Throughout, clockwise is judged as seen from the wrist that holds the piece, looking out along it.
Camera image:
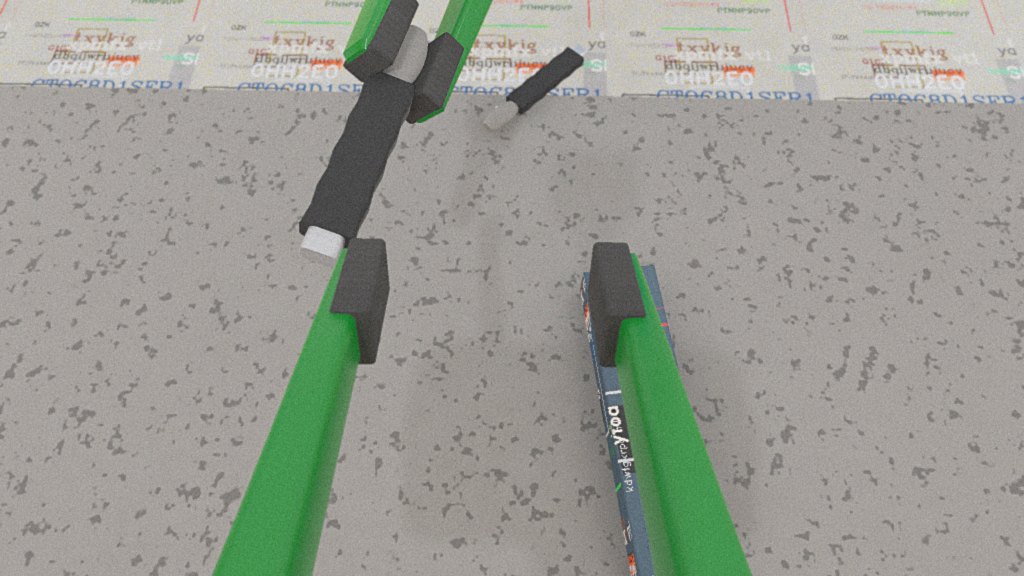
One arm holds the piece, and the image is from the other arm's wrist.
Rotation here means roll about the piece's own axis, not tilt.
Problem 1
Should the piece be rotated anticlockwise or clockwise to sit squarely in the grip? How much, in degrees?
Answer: 31° anticlockwise
